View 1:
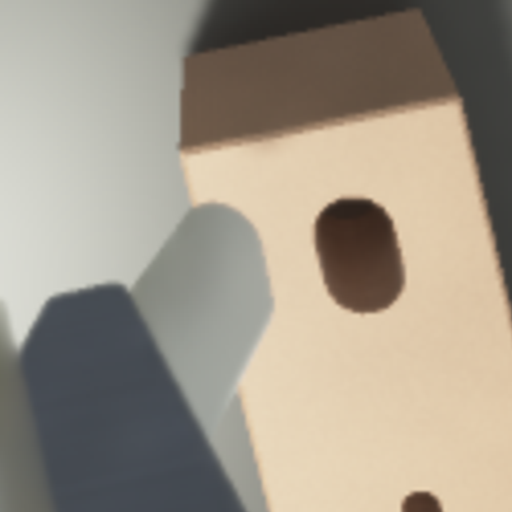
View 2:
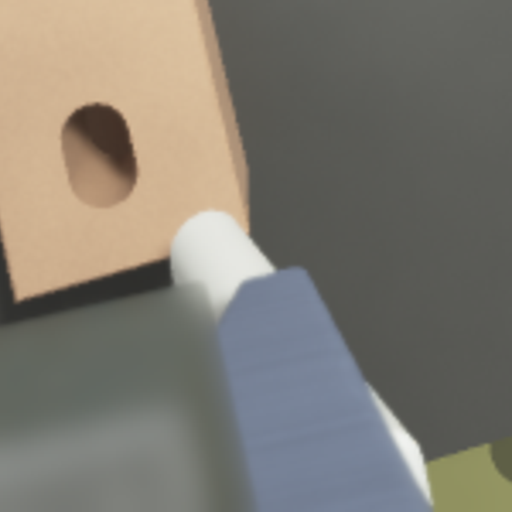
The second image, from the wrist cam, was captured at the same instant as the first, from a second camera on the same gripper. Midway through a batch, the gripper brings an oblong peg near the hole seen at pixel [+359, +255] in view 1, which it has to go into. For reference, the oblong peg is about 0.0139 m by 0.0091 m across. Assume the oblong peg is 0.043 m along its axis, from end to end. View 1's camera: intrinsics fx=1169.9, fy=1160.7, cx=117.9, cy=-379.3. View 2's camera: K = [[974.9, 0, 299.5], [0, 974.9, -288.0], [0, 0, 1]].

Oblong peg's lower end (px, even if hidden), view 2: (208, 265)
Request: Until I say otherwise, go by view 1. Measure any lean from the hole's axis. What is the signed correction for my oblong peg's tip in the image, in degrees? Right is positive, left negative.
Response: -20°
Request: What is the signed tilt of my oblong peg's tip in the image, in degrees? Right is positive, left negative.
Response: 20°
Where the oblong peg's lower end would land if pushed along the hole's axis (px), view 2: (210, 210)
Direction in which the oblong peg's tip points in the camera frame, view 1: [0.42, -0.03, 0.91]
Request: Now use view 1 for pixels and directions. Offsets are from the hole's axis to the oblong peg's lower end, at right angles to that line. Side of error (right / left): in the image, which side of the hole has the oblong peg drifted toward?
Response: Left
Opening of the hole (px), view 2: (99, 155)
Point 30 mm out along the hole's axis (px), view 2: (61, 264)
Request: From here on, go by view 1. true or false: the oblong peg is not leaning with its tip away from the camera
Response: false
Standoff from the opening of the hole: 15.1 mm
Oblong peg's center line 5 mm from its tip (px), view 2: (222, 286)
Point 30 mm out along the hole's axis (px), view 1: (404, 462)
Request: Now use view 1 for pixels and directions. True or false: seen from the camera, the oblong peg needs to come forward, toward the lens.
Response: False
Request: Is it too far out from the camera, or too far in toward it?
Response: Too far in toward the camera, 9.7 mm.
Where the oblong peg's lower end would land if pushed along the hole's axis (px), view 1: (225, 184)
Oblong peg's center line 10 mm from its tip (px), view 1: (192, 323)
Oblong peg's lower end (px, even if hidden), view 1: (228, 266)
